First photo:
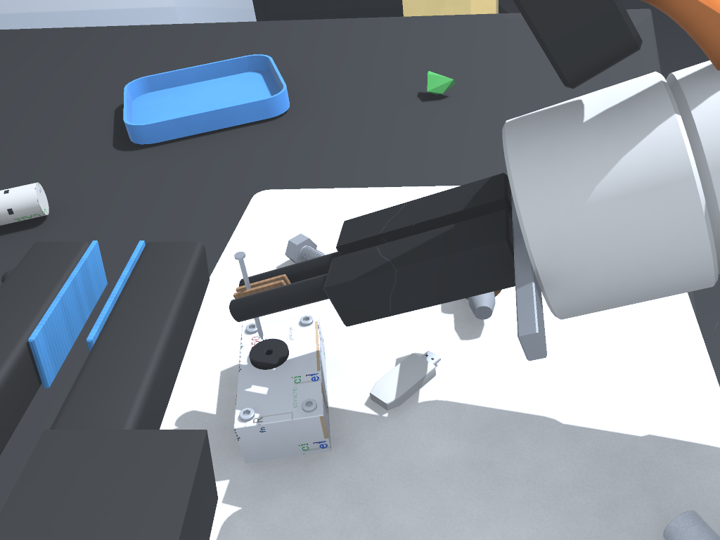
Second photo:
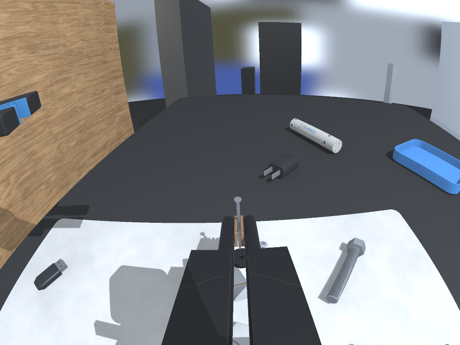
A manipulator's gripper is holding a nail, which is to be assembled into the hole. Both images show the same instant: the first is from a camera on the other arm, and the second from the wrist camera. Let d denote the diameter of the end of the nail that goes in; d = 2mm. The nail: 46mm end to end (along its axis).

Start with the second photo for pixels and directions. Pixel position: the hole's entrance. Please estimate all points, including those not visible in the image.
(241, 257)
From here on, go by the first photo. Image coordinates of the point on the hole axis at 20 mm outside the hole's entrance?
(259, 318)
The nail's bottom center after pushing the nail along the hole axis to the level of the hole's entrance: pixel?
(266, 353)
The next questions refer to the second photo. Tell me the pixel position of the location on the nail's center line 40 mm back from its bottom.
(238, 207)
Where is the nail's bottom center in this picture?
(240, 249)
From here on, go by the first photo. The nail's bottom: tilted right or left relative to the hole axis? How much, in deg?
0 degrees
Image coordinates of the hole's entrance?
(268, 352)
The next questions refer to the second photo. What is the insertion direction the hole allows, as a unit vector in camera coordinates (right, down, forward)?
[0.05, 0.86, 0.51]
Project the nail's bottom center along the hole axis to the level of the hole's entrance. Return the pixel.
(240, 256)
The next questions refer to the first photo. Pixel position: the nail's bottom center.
(262, 339)
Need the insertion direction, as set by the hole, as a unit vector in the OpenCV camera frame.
[0.11, 0.80, 0.59]
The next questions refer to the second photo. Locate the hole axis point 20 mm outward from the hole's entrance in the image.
(240, 239)
